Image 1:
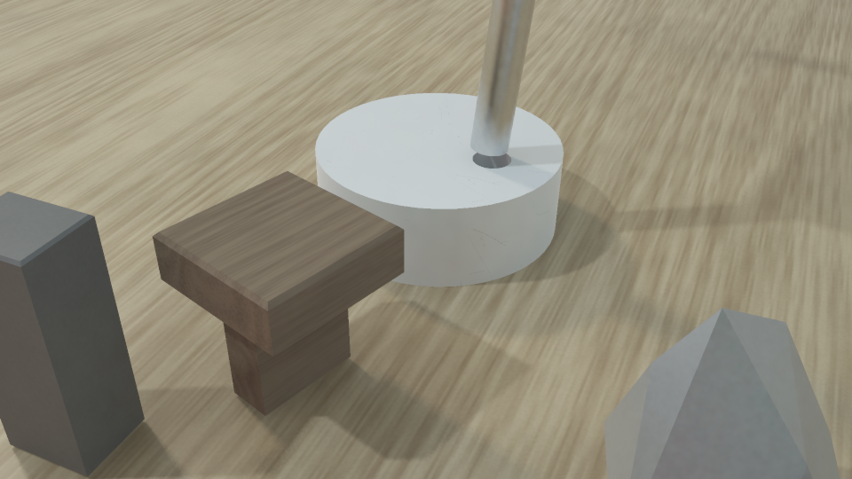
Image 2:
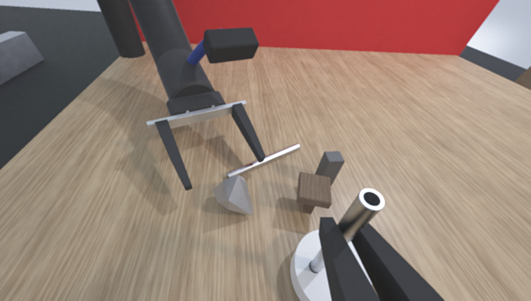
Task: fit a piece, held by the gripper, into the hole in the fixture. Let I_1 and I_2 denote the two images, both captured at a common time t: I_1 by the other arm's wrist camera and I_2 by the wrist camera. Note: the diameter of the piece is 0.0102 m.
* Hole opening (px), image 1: (491, 159)
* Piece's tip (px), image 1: (489, 146)
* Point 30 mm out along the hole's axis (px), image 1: (498, 51)
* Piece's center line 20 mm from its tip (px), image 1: (501, 76)
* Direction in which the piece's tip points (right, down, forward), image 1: [-0.11, 0.83, 0.55]
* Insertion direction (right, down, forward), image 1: [-0.01, 0.83, 0.56]
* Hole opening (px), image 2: (314, 266)
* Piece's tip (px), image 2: (316, 265)
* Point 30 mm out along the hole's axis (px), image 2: (324, 255)
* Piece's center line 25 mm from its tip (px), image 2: (322, 258)
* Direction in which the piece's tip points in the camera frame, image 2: [0.01, 0.67, 0.74]
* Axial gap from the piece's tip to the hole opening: 3.3 mm
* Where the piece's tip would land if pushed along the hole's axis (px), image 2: (315, 266)
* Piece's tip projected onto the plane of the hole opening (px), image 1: (488, 158)
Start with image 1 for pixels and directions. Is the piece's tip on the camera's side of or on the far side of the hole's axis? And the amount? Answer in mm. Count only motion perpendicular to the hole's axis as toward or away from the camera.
0.4 mm to the far side
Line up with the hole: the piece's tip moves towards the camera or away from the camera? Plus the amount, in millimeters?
0.4 mm towards
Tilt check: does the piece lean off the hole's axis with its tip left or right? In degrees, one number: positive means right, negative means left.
-6
